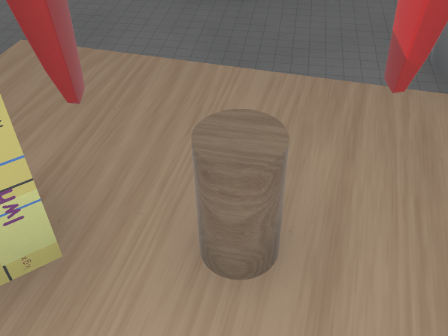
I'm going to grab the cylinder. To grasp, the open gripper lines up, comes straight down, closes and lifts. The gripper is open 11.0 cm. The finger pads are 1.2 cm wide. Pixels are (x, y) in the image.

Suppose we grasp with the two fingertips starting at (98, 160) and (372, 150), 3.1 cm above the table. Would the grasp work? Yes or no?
No
